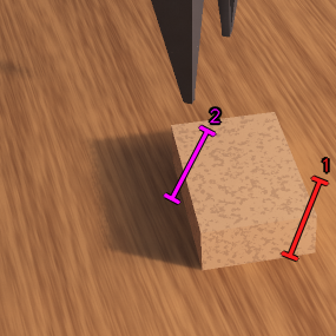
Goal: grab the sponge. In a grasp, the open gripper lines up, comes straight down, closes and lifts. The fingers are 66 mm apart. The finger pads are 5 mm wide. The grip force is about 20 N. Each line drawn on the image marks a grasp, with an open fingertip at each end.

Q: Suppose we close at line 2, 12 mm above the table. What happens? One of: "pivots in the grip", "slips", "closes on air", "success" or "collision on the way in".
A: slips
